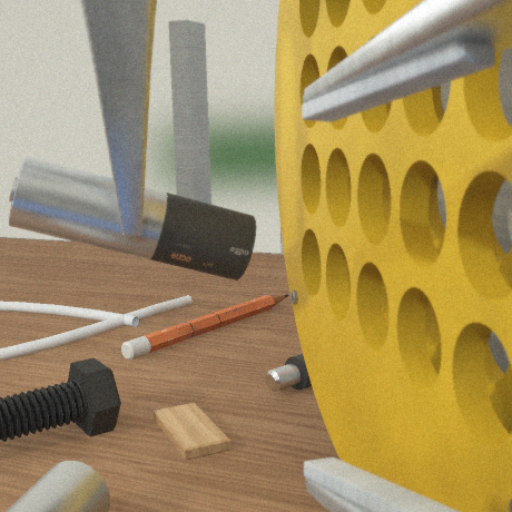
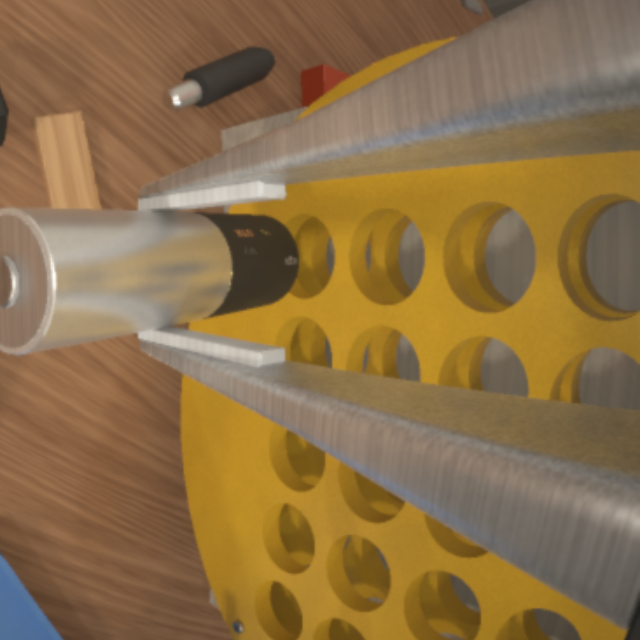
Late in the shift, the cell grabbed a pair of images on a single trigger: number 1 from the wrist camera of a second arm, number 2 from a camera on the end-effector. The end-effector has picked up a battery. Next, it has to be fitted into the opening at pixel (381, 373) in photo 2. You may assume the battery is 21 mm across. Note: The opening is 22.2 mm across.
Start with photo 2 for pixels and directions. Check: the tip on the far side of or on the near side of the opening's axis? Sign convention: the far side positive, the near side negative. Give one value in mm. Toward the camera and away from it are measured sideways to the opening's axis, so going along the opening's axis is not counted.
15.7
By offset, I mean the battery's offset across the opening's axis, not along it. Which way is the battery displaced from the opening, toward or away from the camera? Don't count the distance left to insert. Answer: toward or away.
away
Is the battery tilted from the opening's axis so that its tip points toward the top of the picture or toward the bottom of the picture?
Up
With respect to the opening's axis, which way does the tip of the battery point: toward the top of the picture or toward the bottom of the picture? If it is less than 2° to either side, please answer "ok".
Up
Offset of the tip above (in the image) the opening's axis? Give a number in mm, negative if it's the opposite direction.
29.2
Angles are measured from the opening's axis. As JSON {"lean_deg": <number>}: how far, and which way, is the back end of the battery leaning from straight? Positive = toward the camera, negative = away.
{"lean_deg": 17}
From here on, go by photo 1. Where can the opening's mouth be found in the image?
(337, 188)
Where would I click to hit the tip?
(244, 248)
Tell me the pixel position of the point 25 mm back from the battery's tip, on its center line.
(167, 228)
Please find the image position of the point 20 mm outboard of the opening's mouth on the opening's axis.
(267, 191)
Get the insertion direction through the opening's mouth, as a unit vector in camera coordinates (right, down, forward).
[0.98, -0.07, 0.19]
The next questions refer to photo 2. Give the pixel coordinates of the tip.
(259, 260)
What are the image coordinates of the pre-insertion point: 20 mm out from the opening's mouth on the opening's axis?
(326, 386)
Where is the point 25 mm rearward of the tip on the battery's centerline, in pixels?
(196, 265)
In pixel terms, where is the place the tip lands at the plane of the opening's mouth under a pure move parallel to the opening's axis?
(321, 259)
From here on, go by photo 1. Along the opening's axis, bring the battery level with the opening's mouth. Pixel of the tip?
(311, 243)
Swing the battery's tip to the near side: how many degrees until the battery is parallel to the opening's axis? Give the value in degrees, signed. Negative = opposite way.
5
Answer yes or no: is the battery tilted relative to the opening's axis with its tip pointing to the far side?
Yes
